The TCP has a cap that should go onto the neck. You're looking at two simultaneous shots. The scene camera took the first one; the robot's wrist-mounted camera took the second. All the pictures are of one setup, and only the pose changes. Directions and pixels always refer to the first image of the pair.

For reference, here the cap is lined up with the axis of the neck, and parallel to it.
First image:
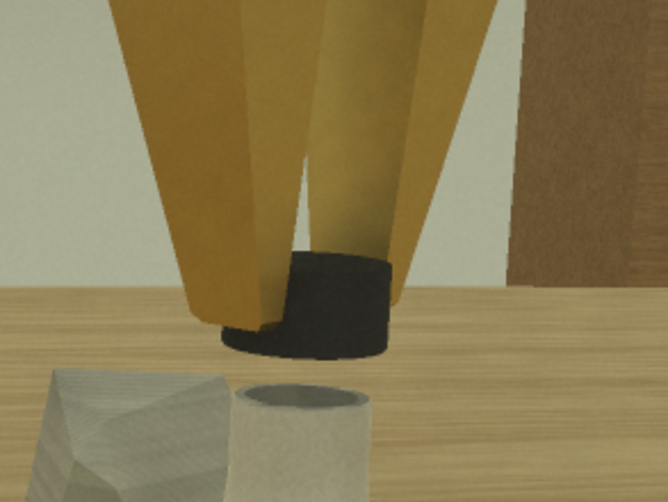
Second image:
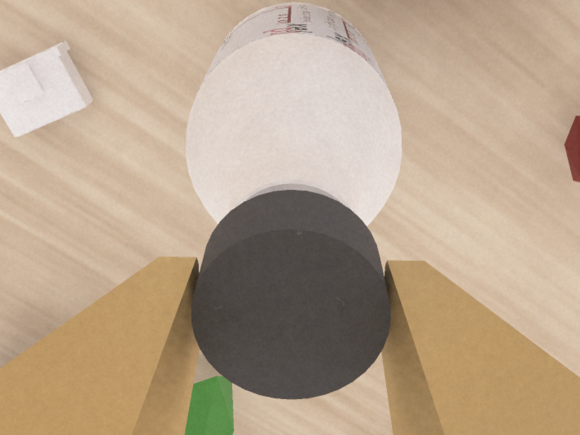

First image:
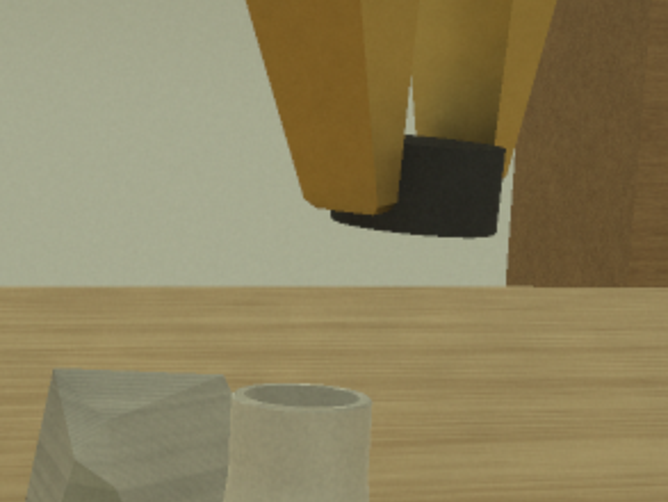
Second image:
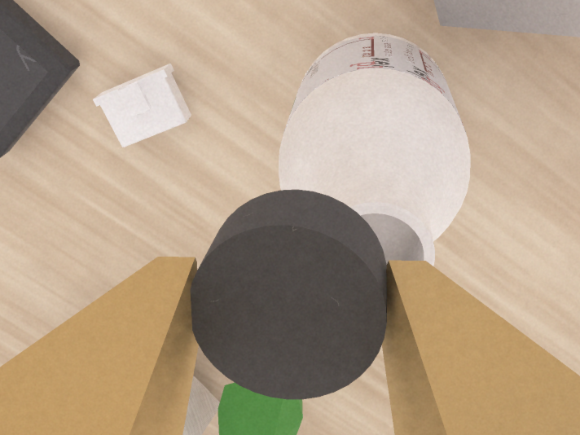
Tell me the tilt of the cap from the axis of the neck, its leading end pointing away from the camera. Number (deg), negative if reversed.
0
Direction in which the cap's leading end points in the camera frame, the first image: [-0.09, 0.97, 0.22]
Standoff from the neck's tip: 23 mm

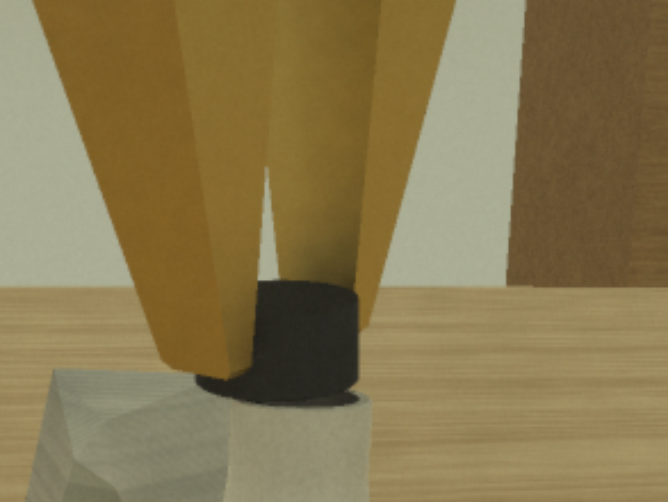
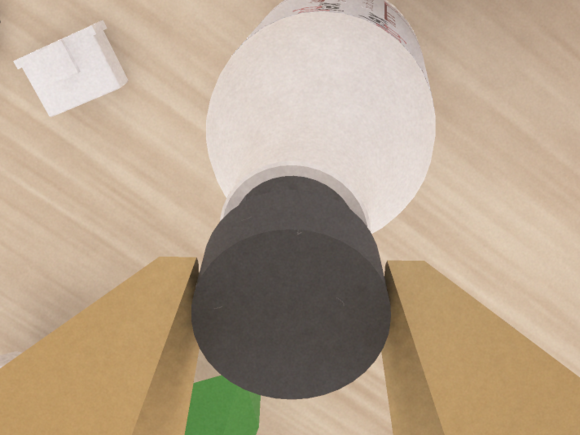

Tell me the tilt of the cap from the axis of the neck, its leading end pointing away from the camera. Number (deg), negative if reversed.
5
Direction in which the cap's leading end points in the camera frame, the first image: [0.01, 0.95, 0.31]
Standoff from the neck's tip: 2 mm

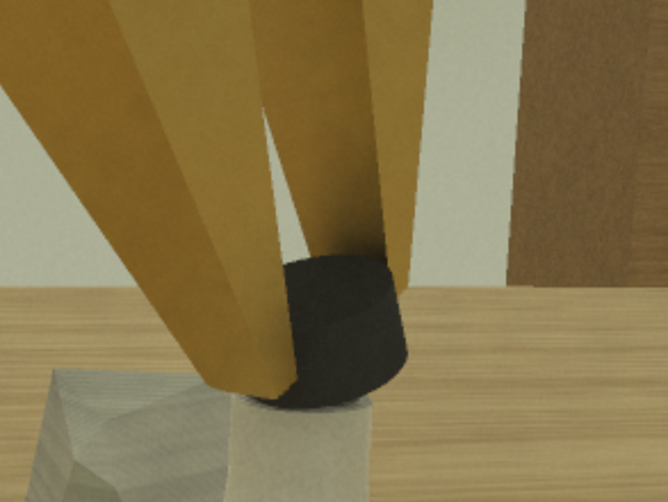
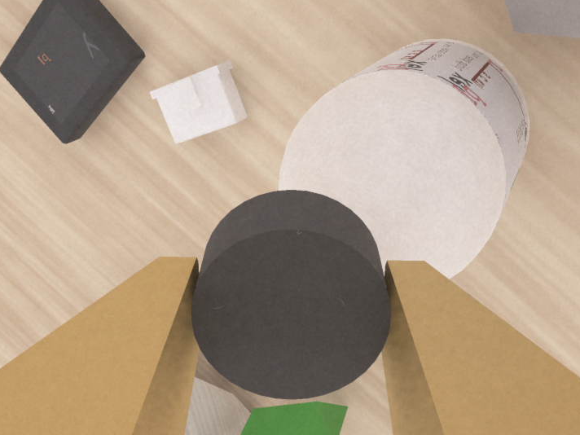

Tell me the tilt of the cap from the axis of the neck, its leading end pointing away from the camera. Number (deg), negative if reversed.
17
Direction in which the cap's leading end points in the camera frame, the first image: [0.20, 0.85, 0.49]
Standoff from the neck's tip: 4 mm
